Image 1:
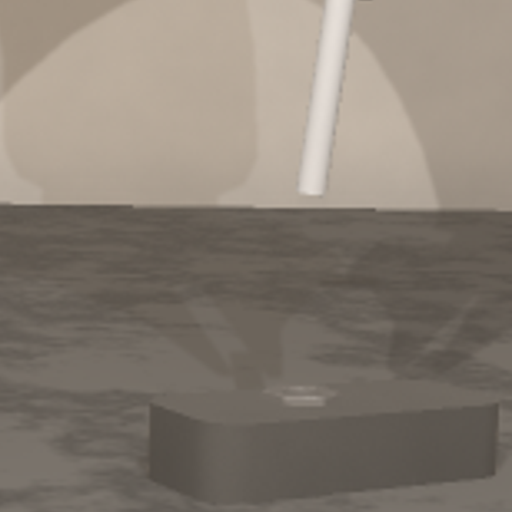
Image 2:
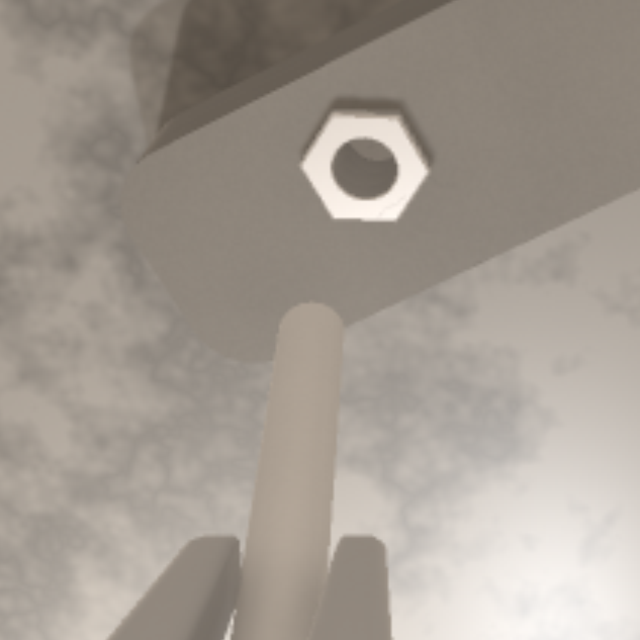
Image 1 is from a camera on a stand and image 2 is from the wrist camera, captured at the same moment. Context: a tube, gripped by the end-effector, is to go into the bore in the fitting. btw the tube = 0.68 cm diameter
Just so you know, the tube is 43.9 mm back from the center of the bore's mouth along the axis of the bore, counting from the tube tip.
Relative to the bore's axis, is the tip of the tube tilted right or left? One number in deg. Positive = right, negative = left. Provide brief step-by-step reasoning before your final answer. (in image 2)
Tip at [311, 331]
30 mm back along its center line: [293, 493]
If it were straight, that would be at [256, 494]
The difference has a component of 34.8 px right
At about 11.69 px/mm, that's 34.8 / 11.69 = 3.0 mm
Its tail end leans asin(3.0 / 30) = 6° that way, so its tip points left
So: -6

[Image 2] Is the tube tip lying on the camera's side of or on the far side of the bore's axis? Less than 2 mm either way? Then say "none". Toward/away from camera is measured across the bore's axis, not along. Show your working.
Image 2: tip at [311, 331], bore at [364, 169]
Image 1: tip at [310, 193], bore at [301, 390]
Let g be the gap along the axis, d the offset away from image 2's camera, and s the offset to the right in image 2
s ≈ 0.2 mm
In image 2 it looks 17.9 mm out along the axis: 0.38 g + 0.92 d = 17.9
In image 1 it looks 43.0 mm out along the axis: 0.98 g - 0.17 d - 0.04 s = 43.0
Solving: g = 44.1 mm, d = 1.2 mm
So: none

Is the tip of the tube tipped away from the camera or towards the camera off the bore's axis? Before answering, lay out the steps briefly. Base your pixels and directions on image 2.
If it were straight, the tube would be seen about 29° from end-on
It's seen about 28° from end-on
Its tail end leans 29 - 28 = 1° towards the camera, so its tip points away from the camera
So: away
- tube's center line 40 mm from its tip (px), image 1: [337, 14]
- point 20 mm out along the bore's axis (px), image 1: [305, 300]
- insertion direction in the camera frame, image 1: [-0.04, 1.00, 0.00]
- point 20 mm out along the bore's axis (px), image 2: [343, 230]
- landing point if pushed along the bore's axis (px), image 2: [364, 176]
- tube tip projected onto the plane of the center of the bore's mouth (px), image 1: [301, 391]

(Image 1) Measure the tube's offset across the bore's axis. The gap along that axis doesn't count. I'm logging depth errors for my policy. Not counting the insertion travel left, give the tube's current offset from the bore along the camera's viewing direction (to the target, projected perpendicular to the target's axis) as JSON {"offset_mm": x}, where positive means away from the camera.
{"offset_mm": -1.1}

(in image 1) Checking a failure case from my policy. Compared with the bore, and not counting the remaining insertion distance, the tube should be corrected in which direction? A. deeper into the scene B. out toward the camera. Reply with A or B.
A

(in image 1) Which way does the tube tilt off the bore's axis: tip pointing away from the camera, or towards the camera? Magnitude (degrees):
towards, 1 deg
